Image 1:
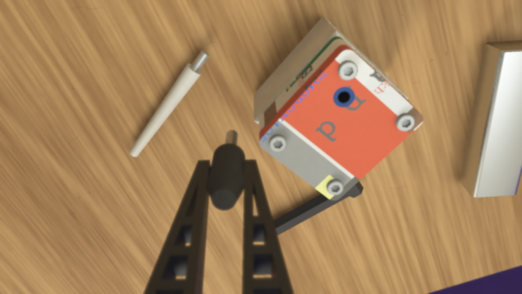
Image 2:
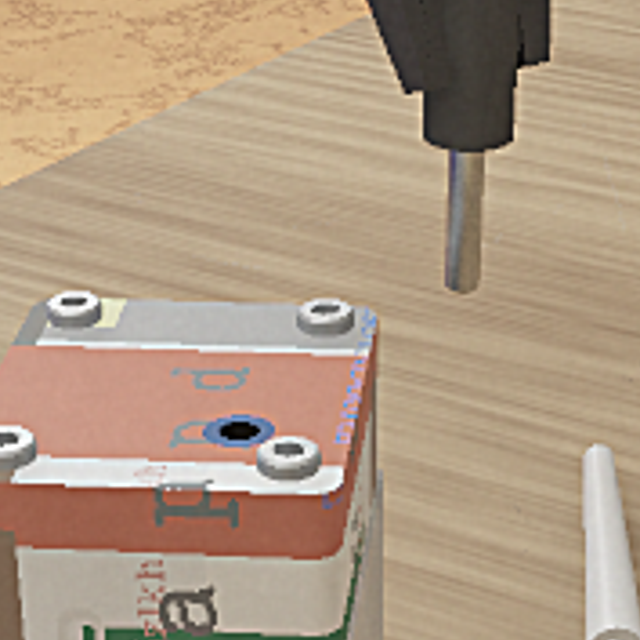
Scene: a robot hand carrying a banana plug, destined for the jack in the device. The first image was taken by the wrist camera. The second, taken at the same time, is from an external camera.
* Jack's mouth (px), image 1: [343, 97]
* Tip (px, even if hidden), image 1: [232, 134]
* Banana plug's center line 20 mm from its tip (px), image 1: [228, 160]
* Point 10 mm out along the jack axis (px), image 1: [350, 108]
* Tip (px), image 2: [461, 289]
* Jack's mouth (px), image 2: [239, 431]
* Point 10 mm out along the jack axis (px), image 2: [236, 340]
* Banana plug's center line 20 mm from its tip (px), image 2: [468, 118]
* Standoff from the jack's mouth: 2 mm
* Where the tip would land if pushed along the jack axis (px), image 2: [461, 302]
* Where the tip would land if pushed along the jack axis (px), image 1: [232, 132]

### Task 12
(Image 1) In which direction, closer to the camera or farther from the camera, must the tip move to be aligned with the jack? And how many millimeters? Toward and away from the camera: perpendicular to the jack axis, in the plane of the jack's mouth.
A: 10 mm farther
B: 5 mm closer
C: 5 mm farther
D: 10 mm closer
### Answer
B

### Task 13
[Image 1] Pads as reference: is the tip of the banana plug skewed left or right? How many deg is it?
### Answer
0°

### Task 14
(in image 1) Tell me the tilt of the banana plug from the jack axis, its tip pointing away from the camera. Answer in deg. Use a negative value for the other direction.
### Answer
1

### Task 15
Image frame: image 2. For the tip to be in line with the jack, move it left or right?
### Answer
Left

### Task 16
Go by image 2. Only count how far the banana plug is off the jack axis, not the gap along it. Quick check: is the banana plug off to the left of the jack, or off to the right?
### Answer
It's off to the right.

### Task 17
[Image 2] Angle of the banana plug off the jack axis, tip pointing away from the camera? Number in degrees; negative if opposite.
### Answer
1
